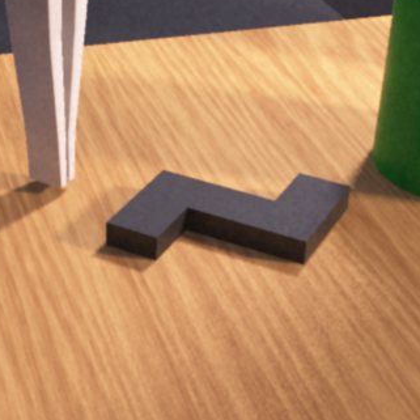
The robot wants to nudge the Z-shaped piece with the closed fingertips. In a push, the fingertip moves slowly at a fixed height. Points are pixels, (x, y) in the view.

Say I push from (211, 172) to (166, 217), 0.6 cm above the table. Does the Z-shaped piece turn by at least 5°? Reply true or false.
true
